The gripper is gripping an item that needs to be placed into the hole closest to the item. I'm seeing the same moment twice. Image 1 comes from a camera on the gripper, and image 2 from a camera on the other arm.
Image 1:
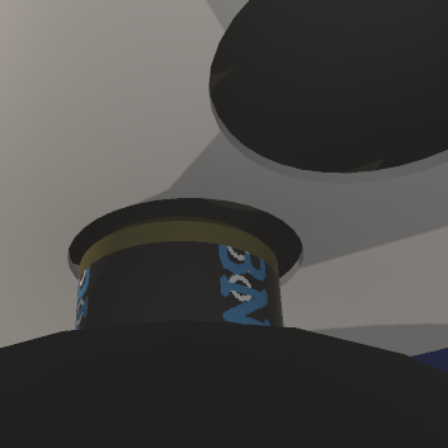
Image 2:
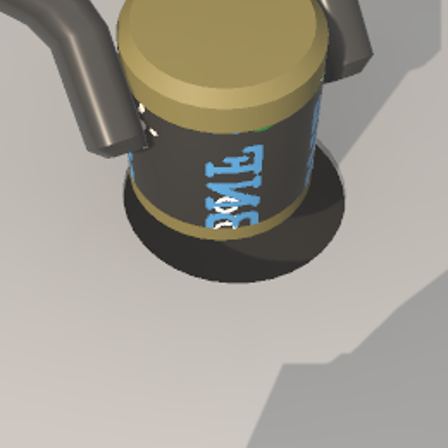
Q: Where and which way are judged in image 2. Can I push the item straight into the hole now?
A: Yes. It's lined up and straight, so slide it straight in.

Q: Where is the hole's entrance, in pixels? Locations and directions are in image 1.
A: (186, 263)

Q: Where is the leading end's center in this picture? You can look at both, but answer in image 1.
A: (179, 262)

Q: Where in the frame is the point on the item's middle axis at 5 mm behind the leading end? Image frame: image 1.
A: (179, 290)

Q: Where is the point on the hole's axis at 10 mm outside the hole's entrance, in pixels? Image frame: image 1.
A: (187, 318)

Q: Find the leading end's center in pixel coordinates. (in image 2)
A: (220, 173)

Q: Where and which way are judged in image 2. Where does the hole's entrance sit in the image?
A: (234, 190)

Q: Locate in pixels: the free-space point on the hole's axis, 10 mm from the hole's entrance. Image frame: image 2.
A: (236, 152)

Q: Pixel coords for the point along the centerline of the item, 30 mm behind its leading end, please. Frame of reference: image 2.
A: (222, 45)

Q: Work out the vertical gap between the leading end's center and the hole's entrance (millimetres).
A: 1.5 mm

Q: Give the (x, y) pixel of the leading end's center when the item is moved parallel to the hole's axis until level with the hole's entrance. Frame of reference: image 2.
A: (220, 179)

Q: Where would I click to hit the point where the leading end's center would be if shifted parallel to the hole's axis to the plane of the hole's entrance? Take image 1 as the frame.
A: (179, 254)

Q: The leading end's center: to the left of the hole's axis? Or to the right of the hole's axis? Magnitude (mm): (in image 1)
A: left, 1.2 mm
